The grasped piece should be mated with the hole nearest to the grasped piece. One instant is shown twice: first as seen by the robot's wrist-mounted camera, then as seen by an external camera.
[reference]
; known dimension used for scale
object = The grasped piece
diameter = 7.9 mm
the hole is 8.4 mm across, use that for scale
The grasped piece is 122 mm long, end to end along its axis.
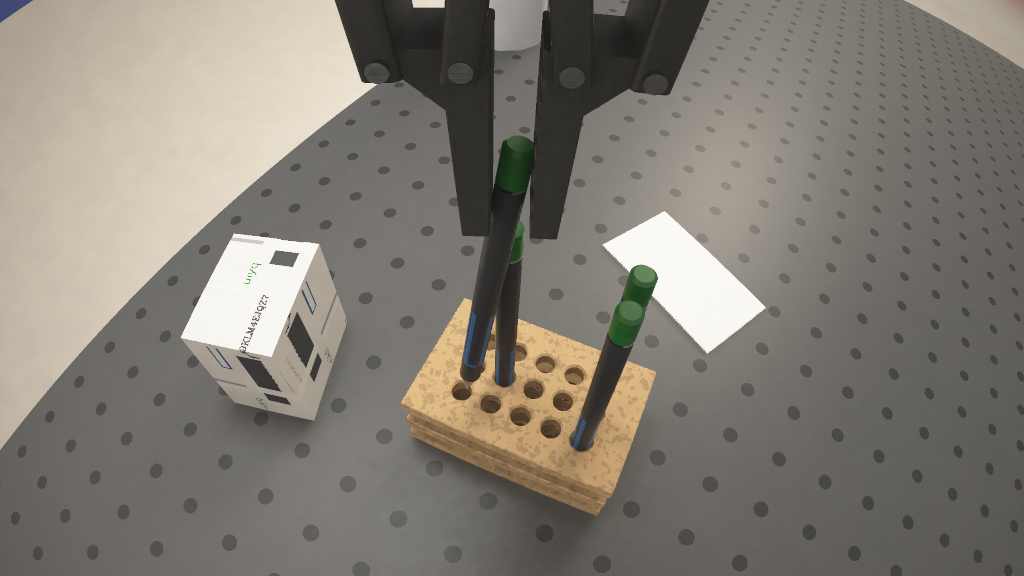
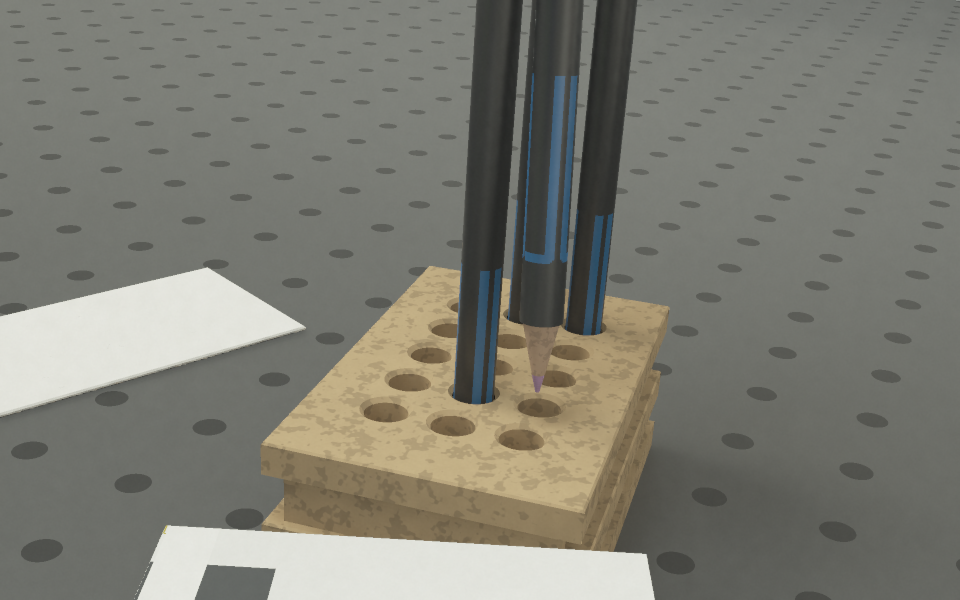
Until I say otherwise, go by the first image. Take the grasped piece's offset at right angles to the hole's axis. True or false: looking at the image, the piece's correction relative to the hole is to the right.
False
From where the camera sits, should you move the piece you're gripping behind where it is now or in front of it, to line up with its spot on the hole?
Behind
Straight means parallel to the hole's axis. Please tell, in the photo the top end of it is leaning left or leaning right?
right
